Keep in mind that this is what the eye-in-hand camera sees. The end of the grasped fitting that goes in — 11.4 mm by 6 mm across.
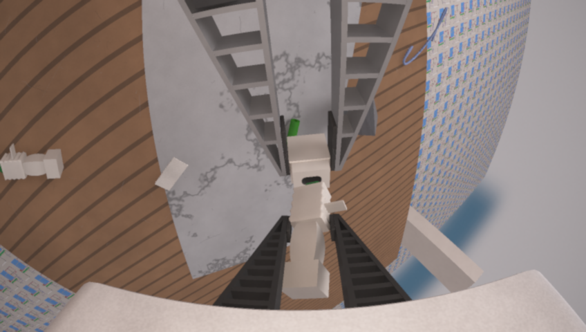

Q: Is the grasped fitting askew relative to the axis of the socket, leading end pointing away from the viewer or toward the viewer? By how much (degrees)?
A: 2.5° away

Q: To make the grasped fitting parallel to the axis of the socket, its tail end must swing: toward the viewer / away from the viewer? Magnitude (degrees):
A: 2.5° away

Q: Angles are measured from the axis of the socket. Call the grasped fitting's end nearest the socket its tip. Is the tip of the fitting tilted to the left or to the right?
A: The tip is tilted to the right.

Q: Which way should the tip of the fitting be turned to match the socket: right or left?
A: Left

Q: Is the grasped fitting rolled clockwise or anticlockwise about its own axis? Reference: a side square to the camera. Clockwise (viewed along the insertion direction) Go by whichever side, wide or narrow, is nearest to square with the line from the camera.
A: anticlockwise

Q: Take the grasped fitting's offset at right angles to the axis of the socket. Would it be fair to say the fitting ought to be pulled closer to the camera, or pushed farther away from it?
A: pushed

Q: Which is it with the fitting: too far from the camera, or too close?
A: Too close to the camera, 5.1 mm.

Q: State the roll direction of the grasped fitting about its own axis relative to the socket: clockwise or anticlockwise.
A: anticlockwise

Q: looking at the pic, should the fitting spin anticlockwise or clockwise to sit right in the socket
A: clockwise

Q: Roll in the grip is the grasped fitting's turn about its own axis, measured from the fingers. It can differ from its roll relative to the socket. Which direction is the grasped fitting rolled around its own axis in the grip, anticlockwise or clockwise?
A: anticlockwise
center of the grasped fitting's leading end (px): (313, 184)
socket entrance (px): (311, 180)
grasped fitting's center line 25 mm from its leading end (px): (310, 219)
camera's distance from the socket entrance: 16.0 cm
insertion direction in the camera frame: [-0.07, -0.70, 0.71]
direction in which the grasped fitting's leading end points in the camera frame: [0.11, -0.69, 0.72]
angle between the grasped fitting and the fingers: 25.6°
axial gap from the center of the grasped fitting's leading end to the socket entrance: 7.8 mm
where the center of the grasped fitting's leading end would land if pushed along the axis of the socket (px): (311, 175)
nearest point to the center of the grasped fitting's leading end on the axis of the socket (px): (313, 190)
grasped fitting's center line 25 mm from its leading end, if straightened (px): (318, 220)
